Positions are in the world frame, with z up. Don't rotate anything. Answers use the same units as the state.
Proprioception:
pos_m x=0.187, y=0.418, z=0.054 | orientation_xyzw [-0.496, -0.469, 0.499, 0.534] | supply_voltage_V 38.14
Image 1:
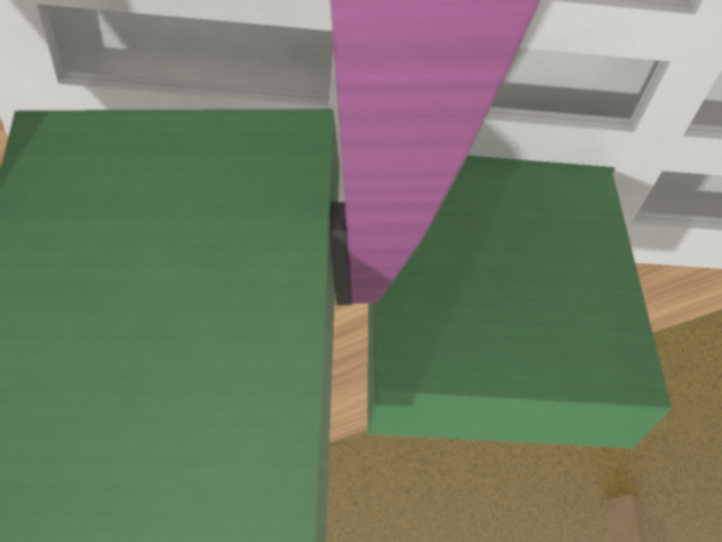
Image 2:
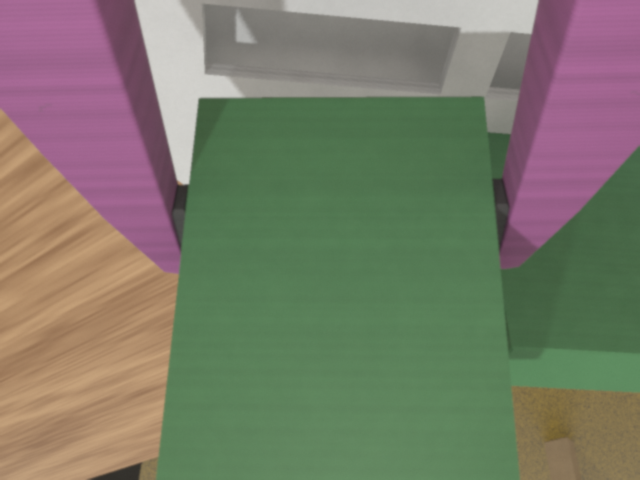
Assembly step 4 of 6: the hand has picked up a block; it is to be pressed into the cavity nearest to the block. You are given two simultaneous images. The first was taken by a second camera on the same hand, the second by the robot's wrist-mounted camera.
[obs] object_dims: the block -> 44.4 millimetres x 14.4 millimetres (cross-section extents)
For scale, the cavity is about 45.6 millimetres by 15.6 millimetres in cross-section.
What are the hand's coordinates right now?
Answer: x=0.187, y=0.418, z=0.054
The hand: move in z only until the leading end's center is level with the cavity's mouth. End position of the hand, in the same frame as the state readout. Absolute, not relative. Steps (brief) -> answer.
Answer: Now at x=0.187, y=0.418, z=0.054
Move by x=0.000, y=0.000, z=-0.020
x: 0.187 + 0.000 = 0.187
y: 0.418 + 0.000 = 0.418
z: 0.054 - 0.020 = 0.034
=> x=0.187, y=0.418, z=0.034
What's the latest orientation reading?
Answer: [-0.496, -0.469, 0.499, 0.534]
